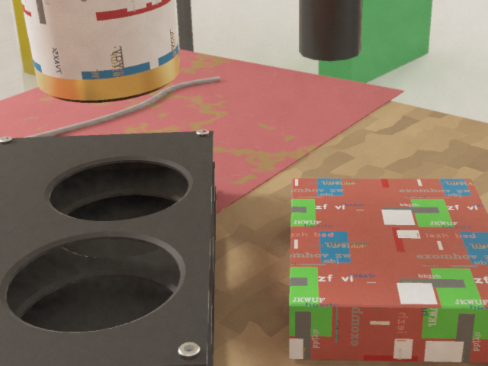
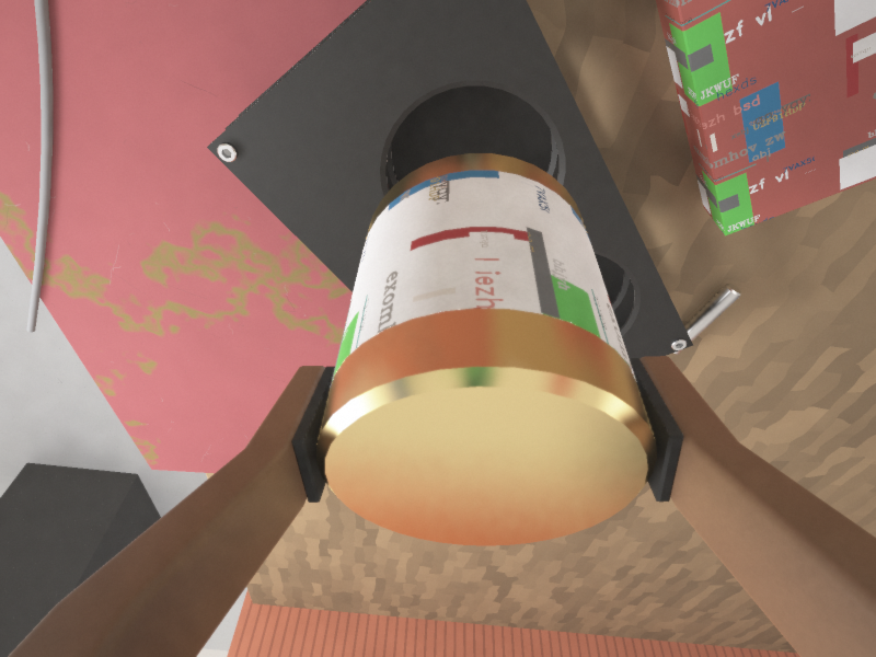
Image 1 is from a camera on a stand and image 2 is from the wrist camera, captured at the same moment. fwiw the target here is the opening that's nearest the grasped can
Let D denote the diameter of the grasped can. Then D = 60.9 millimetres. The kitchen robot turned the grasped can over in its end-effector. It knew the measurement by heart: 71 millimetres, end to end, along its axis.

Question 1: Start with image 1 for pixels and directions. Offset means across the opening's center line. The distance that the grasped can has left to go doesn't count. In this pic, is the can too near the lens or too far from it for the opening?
Too far

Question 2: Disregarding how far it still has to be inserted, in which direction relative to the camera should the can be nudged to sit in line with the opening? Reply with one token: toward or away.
toward

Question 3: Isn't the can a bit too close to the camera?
No

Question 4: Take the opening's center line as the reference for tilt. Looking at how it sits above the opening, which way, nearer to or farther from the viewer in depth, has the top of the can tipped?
Toward the viewer

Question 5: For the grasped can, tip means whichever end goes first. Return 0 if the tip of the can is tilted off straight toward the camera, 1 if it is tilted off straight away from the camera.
1

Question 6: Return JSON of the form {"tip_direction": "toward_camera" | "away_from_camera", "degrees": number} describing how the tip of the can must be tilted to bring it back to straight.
{"tip_direction": "toward_camera", "degrees": 2}

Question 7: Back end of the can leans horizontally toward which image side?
Left

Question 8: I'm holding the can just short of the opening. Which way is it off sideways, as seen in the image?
Right.
